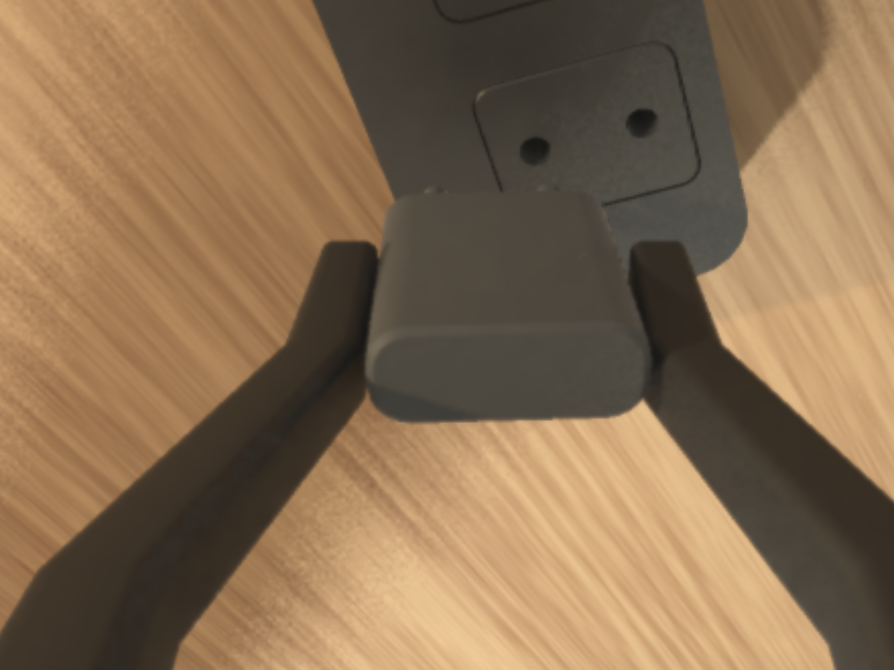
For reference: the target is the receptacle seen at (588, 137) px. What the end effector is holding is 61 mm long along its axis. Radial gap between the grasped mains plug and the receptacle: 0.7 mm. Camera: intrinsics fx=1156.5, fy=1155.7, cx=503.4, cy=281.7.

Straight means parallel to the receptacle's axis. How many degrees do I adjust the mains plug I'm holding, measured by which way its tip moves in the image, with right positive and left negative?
3°
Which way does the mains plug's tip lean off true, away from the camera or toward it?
Away
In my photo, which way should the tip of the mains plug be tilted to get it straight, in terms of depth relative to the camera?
Toward the camera
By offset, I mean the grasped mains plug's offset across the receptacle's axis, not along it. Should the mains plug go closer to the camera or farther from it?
Closer
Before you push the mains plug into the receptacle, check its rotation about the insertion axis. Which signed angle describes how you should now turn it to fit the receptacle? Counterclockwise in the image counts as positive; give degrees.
+17°
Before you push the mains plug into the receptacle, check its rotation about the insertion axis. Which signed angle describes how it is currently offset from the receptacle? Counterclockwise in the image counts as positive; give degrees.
-17°
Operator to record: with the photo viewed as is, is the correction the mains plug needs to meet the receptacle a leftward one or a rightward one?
Rightward
